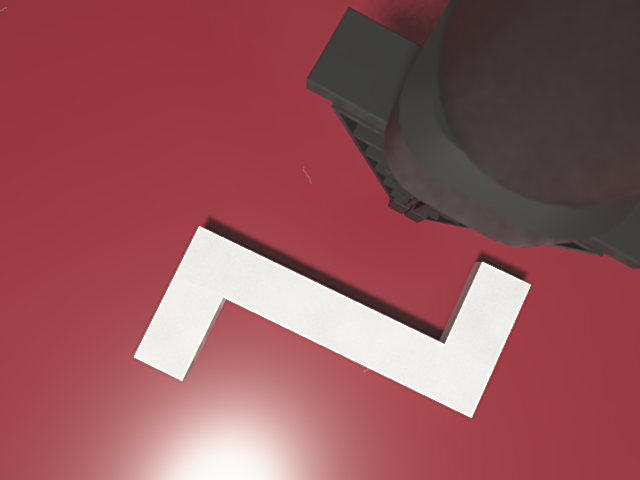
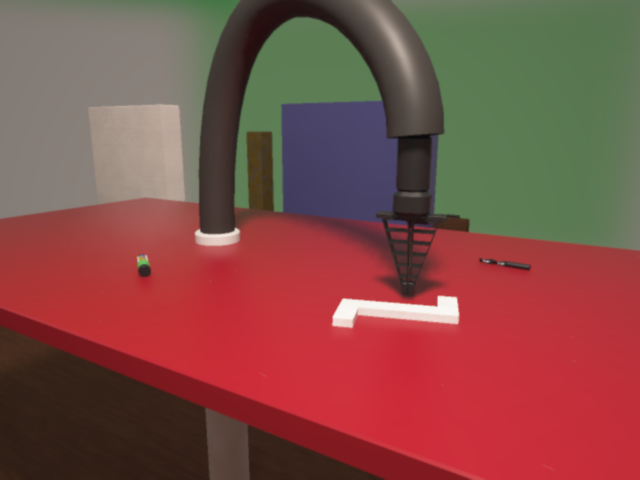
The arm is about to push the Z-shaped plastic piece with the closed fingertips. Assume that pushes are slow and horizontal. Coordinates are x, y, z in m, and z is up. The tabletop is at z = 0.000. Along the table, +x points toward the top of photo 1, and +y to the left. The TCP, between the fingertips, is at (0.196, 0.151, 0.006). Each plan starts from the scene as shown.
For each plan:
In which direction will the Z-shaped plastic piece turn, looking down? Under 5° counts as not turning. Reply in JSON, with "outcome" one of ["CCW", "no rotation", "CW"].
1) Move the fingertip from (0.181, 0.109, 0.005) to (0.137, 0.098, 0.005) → {"outcome": "CW"}
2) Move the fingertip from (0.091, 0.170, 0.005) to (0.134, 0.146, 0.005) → {"outcome": "CCW"}
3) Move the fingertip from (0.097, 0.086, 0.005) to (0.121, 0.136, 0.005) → {"outcome": "no rotation"}
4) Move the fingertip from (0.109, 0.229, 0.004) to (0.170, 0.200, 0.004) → {"outcome": "CW"}
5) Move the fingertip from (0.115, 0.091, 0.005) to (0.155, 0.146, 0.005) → {"outcome": "CCW"}
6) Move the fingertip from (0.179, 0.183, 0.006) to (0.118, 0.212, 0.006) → {"outcome": "CCW"}
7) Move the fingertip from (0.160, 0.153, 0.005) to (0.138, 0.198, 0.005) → {"outcome": "no rotation"}
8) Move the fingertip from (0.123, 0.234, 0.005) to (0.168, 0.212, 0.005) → {"outcome": "CW"}
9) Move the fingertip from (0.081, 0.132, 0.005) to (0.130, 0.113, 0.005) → {"outcome": "CCW"}
